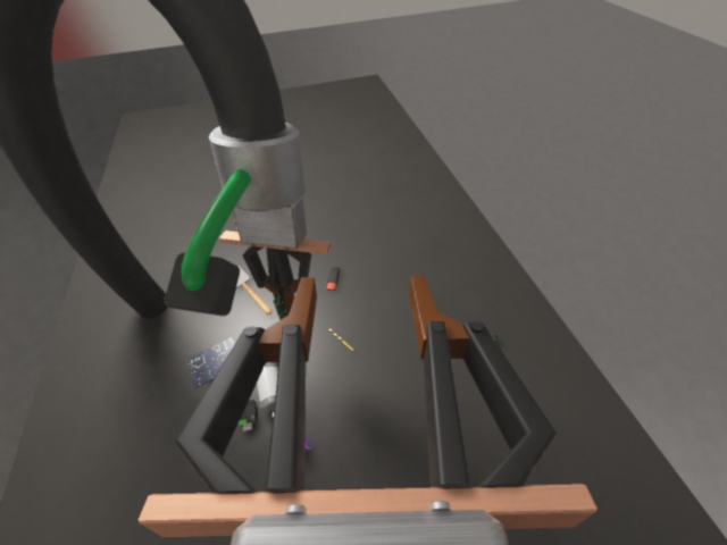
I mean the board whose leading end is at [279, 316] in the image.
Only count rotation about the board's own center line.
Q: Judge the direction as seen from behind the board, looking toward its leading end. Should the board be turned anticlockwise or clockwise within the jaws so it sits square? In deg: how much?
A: 7° anticlockwise
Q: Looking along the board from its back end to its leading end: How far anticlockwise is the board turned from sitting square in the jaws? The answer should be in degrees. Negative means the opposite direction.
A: -7
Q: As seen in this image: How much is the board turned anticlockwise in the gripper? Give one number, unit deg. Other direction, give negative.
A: +7
